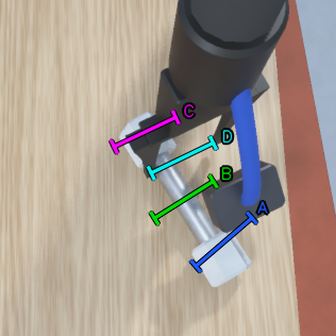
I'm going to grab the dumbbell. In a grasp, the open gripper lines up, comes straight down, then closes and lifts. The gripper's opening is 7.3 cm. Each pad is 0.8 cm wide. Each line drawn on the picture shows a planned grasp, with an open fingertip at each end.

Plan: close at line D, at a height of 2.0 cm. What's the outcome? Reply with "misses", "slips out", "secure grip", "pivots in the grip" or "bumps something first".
pivots in the grip
